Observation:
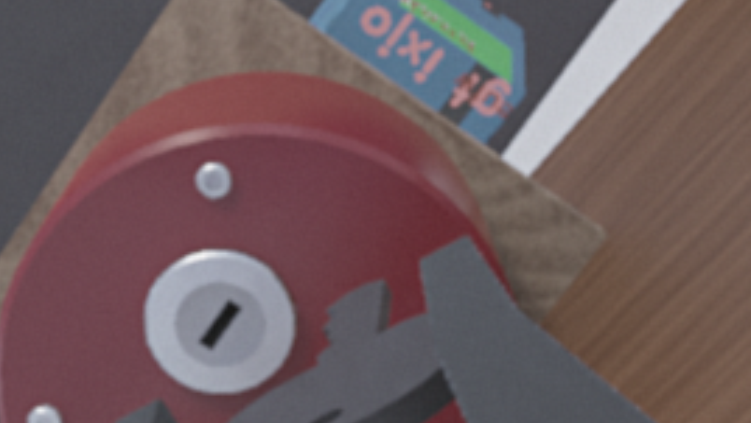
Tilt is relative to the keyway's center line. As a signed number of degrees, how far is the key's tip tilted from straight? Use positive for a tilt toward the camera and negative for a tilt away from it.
-5.2°
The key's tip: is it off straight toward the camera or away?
Away, by 5.2°.
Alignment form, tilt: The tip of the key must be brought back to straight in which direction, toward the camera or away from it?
The tip must be brought back 5.2° toward the camera.
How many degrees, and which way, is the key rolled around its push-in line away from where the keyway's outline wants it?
25.9° clockwise.
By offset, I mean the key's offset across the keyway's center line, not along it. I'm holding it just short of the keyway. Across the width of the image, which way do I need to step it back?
To the left.
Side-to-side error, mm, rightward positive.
18.7 mm
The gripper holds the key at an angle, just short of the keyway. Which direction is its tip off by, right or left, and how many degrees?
Right, 4.6 degrees
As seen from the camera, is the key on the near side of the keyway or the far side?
near
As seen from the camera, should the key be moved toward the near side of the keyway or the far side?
far
